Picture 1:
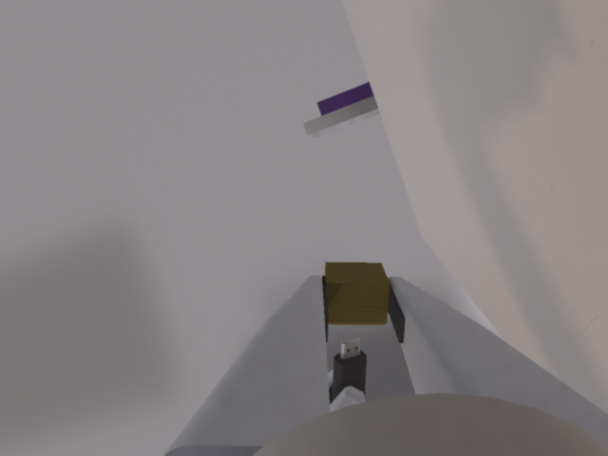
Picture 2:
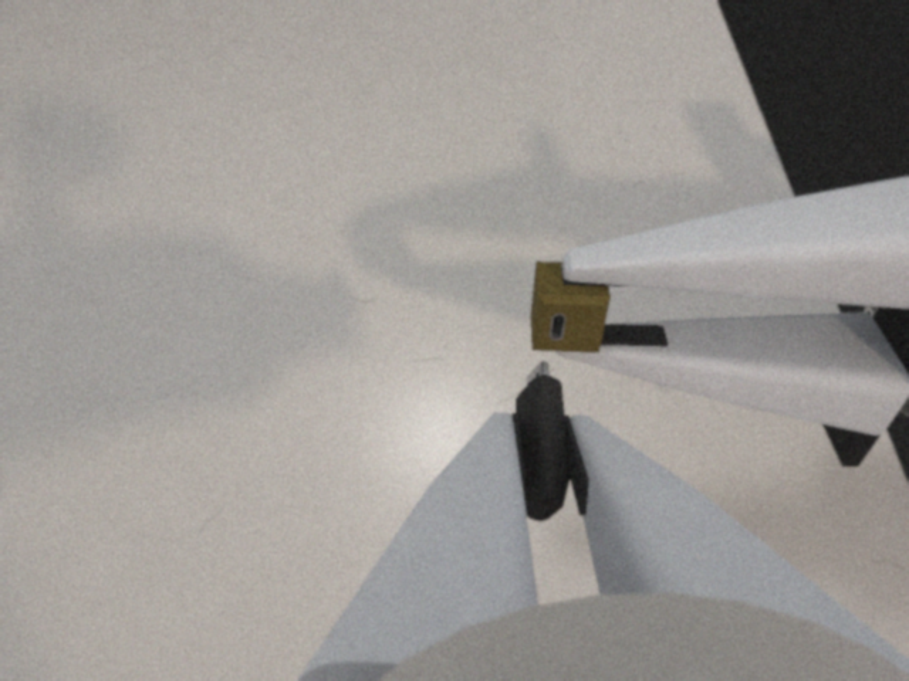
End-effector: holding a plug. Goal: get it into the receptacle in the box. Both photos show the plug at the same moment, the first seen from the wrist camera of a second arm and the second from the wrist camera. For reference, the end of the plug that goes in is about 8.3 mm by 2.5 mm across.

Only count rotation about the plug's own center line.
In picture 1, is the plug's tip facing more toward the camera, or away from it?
toward

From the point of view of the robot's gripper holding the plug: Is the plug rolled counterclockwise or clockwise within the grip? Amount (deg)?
28° clockwise

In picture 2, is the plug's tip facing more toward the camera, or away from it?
away
